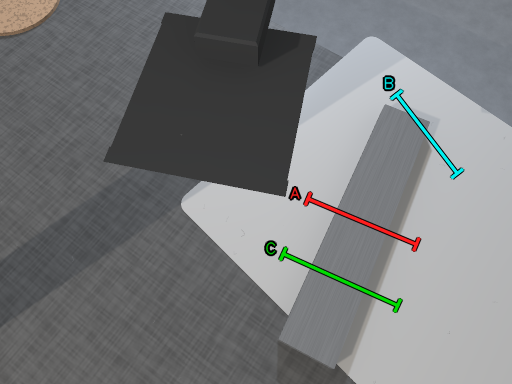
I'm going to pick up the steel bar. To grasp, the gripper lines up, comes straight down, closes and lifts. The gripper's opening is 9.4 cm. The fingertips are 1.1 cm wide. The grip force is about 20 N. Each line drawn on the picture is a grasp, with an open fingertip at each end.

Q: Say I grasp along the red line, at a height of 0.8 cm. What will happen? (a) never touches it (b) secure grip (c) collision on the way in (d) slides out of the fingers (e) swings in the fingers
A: b
